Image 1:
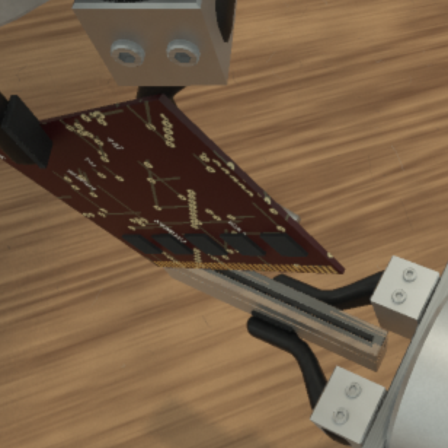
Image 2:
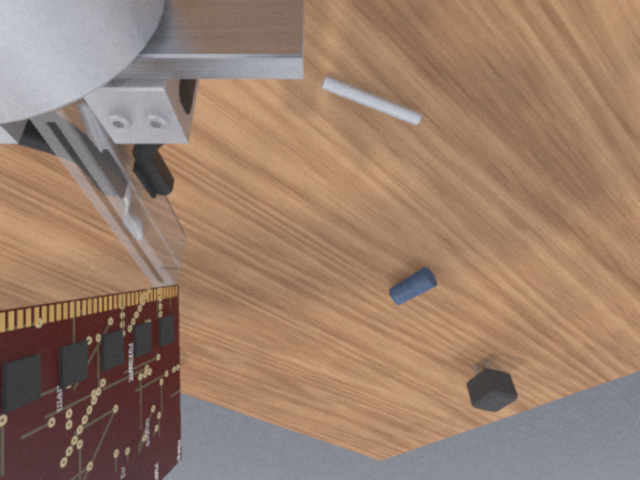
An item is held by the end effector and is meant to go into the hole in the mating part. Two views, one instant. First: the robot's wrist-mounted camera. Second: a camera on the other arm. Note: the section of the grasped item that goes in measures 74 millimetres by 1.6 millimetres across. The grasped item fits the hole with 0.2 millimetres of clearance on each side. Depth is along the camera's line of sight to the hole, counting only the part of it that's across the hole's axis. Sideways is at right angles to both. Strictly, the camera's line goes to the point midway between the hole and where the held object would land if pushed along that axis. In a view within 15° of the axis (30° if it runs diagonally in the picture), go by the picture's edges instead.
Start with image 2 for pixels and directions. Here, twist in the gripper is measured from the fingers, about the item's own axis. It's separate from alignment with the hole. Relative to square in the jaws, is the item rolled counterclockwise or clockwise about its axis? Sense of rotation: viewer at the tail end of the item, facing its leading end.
clockwise

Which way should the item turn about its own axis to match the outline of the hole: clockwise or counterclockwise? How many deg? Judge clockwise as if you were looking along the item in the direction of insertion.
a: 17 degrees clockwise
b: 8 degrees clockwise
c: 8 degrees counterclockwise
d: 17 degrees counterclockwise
b

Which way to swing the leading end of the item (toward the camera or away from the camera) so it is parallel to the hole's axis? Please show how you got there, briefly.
If it were straight, the item would be seen about 66° from end-on
It's seen about 94° from end-on
Its tail end leans 94 - 66 = 28° away from the camera, so its leading end points toward the camera
Final answer: away

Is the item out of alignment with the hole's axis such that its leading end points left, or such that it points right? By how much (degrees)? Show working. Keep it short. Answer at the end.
Leading end at (110, 294)
30 mm back along its center line: (111, 407)
If it were straight, that would be at (72, 412)
The difference has a component of 39.1 px right
At about 4.44 px/mm, that's 39.1 / 4.44 = 8.8 mm
Its tail end leans asin(8.8 / 30) = 17° that way, so its leading end points left
Final answer: left, 17 degrees

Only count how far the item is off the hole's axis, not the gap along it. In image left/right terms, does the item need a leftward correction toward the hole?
Yes

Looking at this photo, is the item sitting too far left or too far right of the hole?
It's sitting too far right.
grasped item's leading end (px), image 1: (241, 268)
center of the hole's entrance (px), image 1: (265, 290)
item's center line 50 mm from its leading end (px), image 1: (96, 154)
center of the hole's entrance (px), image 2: (120, 223)
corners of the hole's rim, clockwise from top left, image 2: (48, 126), (57, 126), (163, 281), (158, 281)
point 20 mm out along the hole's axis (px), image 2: (99, 283)
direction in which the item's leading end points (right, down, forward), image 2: [-0.03, -1.00, 0.04]
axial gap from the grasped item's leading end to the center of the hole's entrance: 22.2 mm
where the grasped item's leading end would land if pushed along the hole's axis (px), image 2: (131, 227)
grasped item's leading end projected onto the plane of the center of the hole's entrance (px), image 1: (255, 294)

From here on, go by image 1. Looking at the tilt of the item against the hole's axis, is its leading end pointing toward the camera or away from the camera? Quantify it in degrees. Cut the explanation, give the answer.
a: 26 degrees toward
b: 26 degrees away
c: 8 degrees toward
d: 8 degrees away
a

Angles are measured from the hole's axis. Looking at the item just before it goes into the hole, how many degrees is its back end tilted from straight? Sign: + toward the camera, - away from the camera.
-26°
